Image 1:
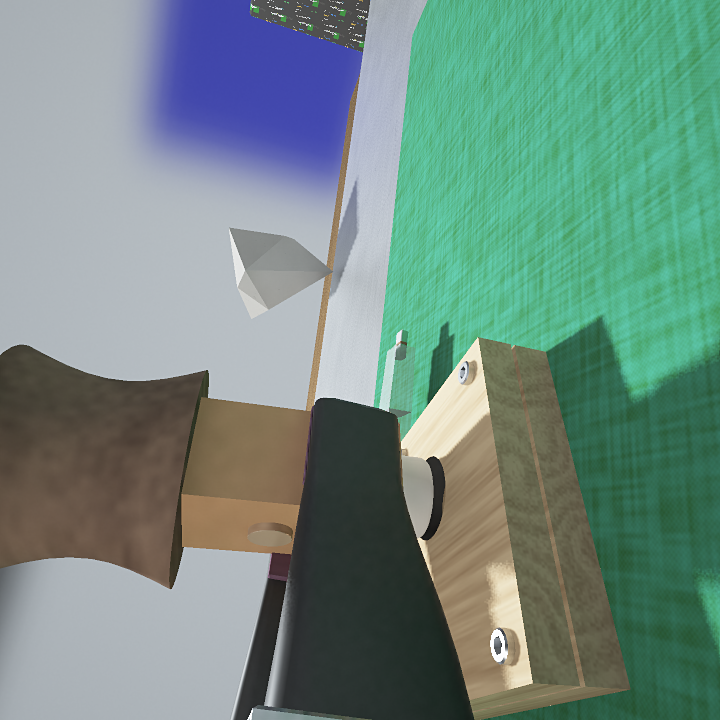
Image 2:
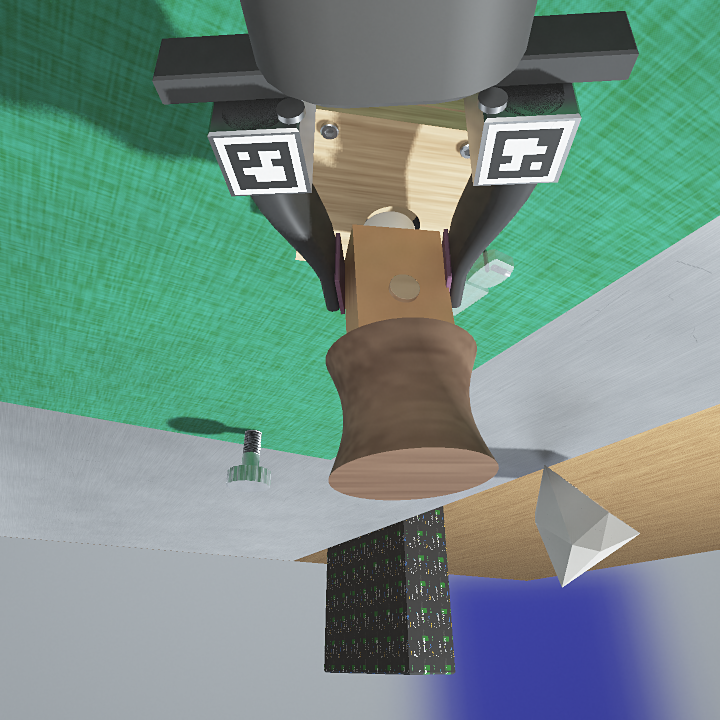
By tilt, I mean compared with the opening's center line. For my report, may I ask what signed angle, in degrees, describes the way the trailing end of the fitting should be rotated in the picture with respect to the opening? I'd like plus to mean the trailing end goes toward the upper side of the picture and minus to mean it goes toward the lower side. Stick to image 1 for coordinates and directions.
+2.1°

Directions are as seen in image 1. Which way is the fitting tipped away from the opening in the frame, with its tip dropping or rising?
rising

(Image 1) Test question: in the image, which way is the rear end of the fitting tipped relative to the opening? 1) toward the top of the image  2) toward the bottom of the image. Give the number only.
2

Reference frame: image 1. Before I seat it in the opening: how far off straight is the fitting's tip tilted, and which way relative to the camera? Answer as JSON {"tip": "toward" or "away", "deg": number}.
{"tip": "toward", "deg": 2.2}

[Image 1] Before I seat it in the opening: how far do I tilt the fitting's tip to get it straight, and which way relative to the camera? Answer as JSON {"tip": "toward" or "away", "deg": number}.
{"tip": "away", "deg": 2.2}

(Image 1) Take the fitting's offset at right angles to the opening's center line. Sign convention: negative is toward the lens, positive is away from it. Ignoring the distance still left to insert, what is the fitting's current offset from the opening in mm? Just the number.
-2
